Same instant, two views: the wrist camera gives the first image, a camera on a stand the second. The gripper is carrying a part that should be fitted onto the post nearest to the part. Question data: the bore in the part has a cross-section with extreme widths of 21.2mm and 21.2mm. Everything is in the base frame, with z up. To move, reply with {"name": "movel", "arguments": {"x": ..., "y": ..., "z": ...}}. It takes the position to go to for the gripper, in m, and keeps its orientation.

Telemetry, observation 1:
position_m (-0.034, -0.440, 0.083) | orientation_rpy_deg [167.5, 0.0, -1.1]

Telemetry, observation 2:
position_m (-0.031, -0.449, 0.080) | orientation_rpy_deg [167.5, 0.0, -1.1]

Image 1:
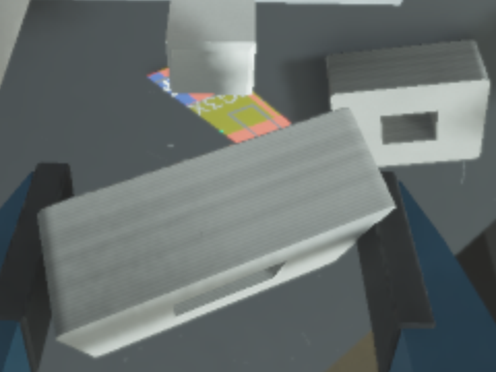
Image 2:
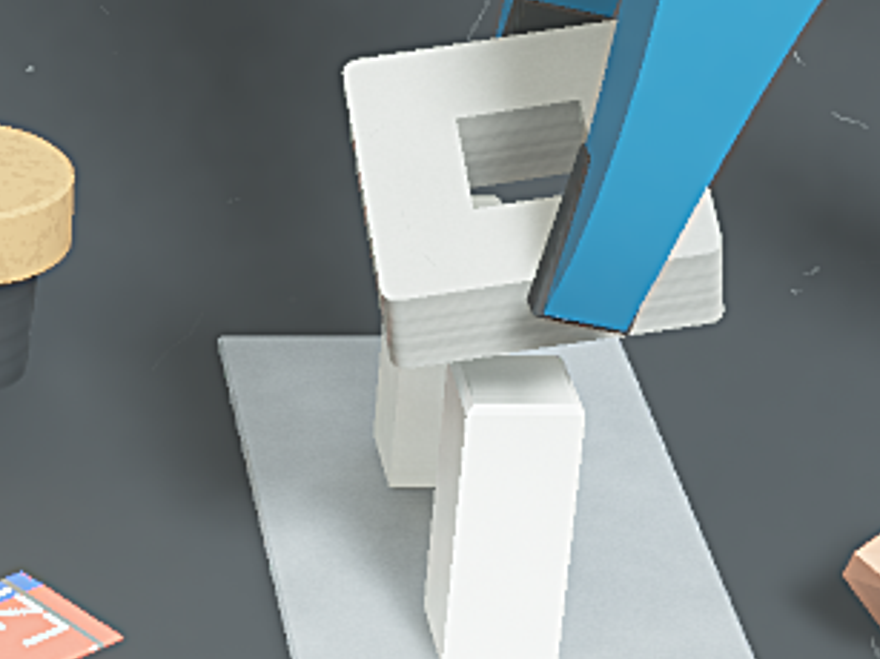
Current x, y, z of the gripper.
(-0.031, -0.449, 0.080)
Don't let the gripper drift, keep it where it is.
{"name": "movel", "arguments": {"x": -0.031, "y": -0.449, "z": 0.080}}
